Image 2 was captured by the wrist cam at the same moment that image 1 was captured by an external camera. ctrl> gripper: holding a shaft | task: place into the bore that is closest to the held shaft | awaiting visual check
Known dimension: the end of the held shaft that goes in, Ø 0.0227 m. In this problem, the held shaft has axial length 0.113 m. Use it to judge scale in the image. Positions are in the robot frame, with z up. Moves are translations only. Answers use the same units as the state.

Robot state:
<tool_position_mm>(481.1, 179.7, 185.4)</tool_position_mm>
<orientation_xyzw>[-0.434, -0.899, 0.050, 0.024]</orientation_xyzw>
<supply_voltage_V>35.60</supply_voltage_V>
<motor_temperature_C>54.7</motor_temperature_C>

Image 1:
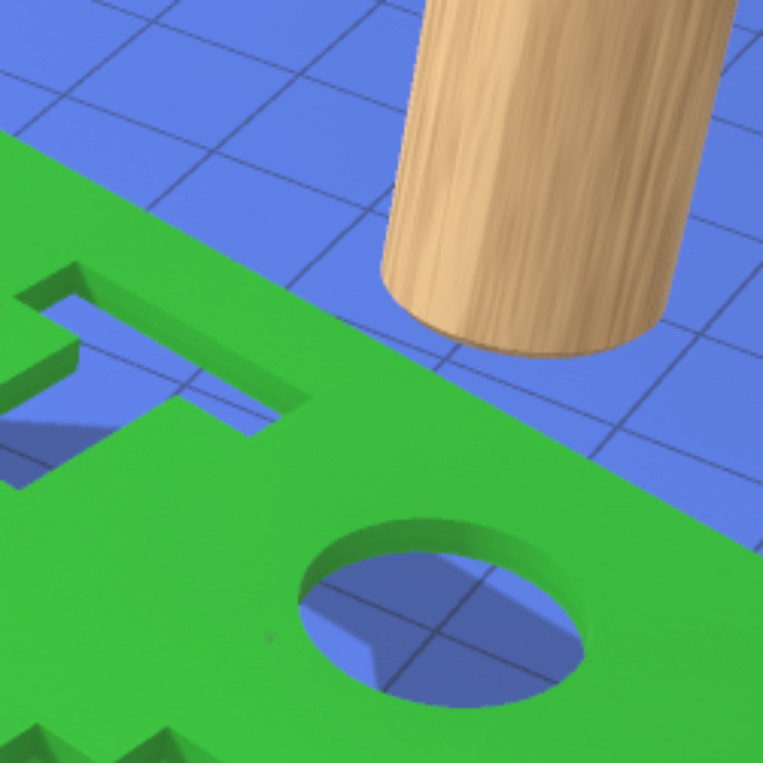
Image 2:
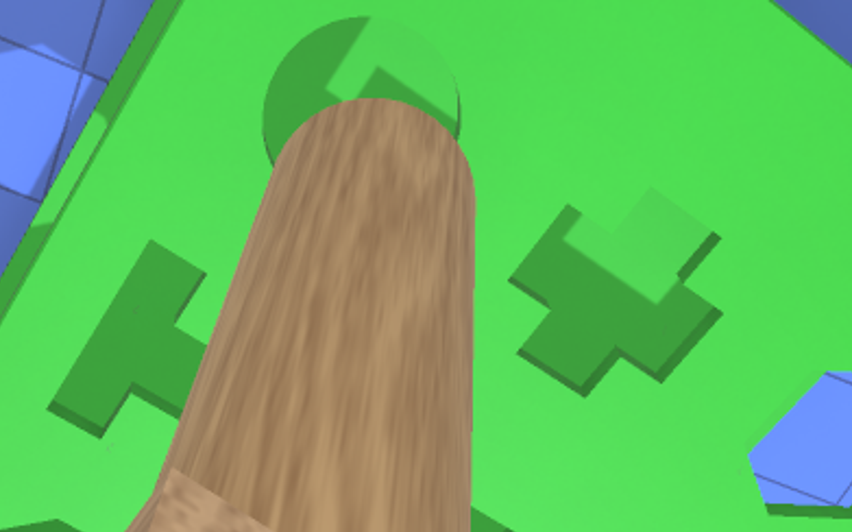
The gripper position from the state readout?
(481.1, 179.7, 185.4)
